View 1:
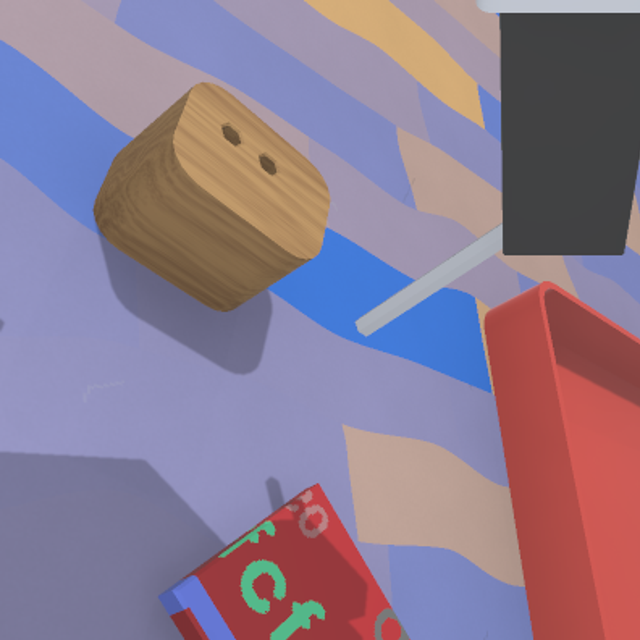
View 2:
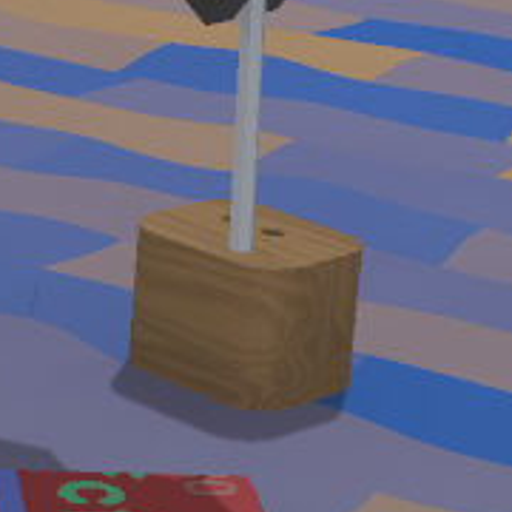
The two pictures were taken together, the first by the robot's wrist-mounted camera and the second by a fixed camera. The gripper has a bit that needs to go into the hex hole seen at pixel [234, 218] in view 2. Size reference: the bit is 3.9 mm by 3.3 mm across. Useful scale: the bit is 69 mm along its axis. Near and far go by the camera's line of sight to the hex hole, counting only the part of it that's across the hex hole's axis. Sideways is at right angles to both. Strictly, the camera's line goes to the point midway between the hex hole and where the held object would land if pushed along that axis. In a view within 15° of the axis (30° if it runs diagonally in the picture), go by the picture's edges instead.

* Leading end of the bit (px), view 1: [362, 327]
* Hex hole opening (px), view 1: [233, 134]
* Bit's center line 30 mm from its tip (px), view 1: [485, 246]
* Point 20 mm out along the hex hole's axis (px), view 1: [305, 76]
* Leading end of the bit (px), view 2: [240, 250]
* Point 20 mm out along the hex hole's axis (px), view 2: [244, 104]
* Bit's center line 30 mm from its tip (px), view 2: [250, 60]
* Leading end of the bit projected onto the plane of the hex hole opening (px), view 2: [236, 302]
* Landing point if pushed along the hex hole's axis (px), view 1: [329, 346]
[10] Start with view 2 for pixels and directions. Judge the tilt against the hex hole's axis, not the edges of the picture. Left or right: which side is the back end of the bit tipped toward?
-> Left
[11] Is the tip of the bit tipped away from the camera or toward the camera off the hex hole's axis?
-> Toward
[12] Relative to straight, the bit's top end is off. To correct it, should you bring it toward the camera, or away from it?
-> toward
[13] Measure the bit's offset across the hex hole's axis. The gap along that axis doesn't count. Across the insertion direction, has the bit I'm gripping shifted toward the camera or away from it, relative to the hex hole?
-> It has shifted toward the camera.
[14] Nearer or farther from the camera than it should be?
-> nearer
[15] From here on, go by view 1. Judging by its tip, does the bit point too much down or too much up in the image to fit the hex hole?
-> down
